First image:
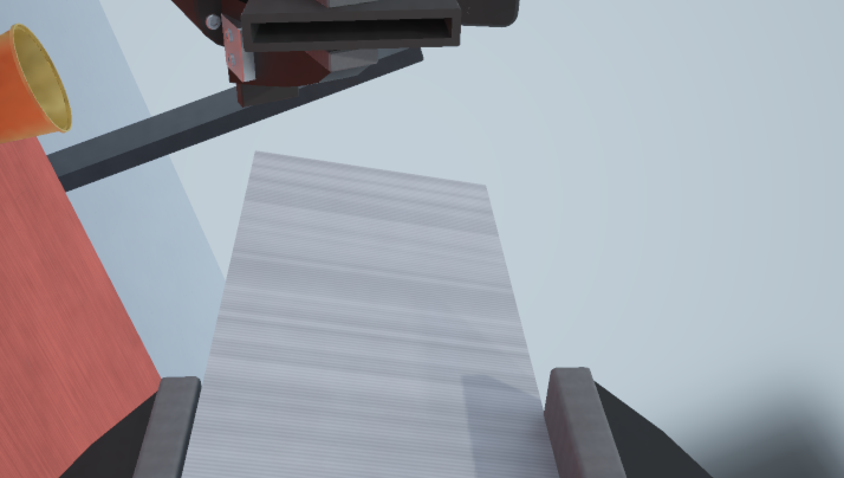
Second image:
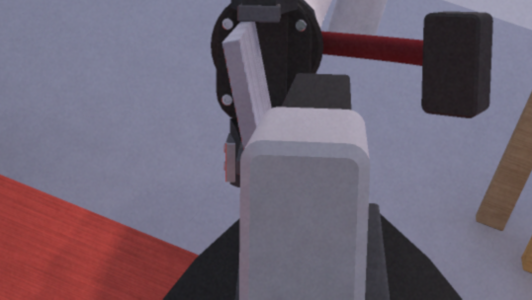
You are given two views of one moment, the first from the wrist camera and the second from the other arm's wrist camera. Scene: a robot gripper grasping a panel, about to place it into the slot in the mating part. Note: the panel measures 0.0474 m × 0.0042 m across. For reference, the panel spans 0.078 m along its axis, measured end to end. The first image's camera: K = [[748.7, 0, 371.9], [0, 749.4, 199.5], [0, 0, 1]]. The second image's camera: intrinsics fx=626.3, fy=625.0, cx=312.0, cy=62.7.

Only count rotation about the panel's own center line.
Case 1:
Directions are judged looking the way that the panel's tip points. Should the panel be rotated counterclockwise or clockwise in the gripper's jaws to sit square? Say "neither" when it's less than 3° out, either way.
counterclockwise
